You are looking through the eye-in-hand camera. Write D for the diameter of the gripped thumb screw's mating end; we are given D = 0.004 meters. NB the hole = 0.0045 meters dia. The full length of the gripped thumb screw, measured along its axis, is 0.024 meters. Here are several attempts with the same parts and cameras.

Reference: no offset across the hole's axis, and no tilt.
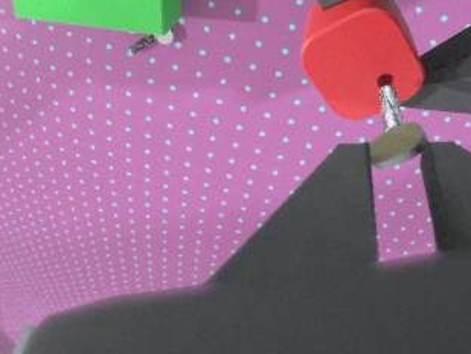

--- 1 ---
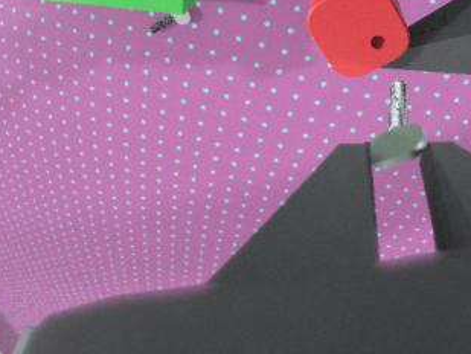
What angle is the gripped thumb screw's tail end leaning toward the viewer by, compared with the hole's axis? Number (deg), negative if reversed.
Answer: -3
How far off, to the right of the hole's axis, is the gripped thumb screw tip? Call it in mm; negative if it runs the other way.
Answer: +3.1
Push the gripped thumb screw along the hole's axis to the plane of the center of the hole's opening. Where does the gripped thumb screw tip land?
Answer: [387, 36]

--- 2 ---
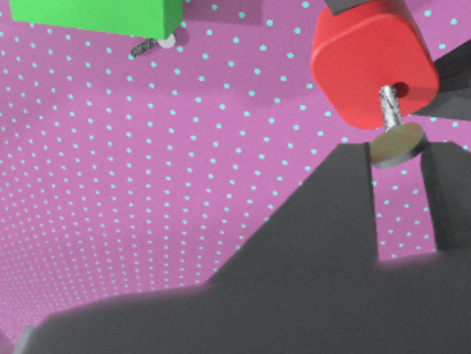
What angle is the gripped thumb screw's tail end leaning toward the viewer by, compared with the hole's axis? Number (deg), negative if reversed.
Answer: 0
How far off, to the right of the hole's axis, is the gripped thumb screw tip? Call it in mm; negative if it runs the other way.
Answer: -2.8
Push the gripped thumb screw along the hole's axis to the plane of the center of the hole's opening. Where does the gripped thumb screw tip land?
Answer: [387, 91]

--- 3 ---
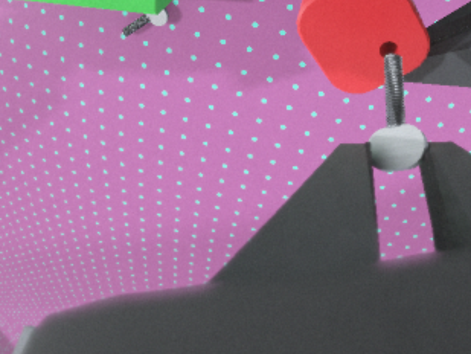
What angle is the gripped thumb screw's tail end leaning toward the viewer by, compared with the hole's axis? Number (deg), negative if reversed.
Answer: -34
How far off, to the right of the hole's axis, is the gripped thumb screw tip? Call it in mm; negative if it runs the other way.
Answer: +0.5
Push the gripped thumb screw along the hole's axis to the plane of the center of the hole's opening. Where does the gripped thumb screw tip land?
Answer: [389, 44]
